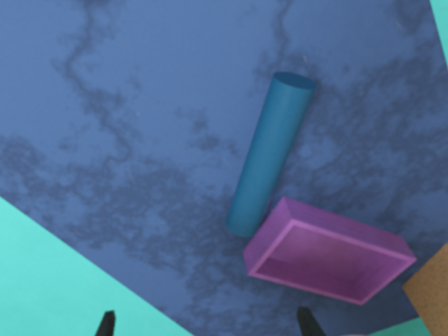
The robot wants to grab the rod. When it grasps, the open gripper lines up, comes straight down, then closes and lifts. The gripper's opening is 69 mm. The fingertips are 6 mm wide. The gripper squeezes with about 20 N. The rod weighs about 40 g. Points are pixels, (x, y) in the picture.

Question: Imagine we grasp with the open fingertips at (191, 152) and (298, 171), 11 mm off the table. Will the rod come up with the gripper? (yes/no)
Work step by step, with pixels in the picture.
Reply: Way in: clear.
The fingers overlap it by 12 mm from their tips.
Width at the pads: 23 mm
Once gripped, the pads press on it head-on.
Weight: about 40 g
Center of mass: (264, 163), 2 mm horizontally from the middle of where it's gripped
The pads can hold that.
Answer: yes
